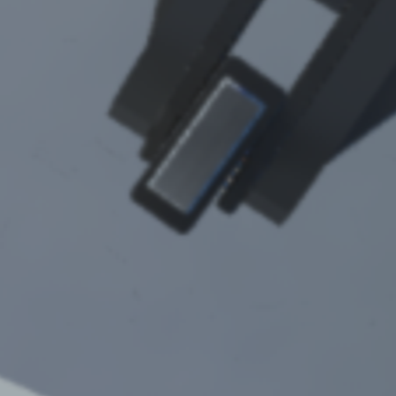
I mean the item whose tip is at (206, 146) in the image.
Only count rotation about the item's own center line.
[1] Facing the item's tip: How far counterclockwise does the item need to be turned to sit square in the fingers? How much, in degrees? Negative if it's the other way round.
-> +3

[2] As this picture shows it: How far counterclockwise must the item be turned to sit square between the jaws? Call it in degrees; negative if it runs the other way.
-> +3
